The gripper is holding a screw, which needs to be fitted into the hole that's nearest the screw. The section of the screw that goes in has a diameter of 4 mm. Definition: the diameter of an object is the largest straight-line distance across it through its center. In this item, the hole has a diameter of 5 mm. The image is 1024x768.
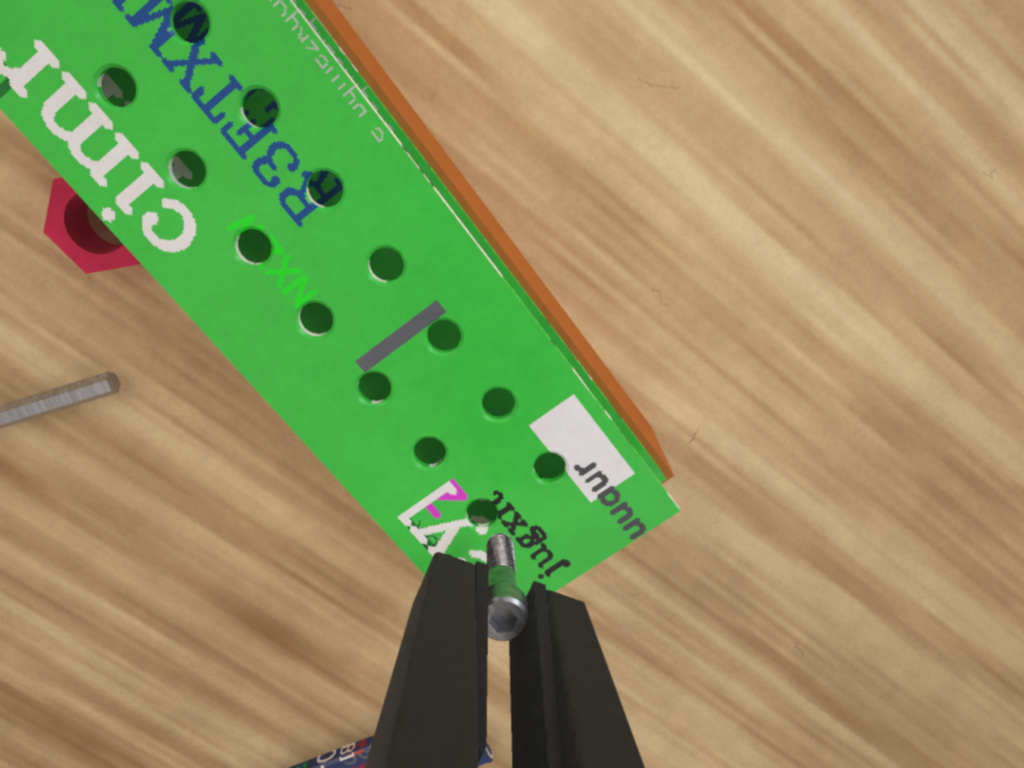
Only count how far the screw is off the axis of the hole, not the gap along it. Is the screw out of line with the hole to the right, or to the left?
right

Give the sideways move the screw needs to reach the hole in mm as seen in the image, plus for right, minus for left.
-2.7 mm

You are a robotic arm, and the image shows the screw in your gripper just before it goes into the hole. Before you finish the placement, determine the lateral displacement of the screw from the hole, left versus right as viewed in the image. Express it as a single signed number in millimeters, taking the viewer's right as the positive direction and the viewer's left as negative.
+2.7 mm

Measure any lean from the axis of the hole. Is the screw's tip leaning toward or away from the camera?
It's leaning away from the camera.
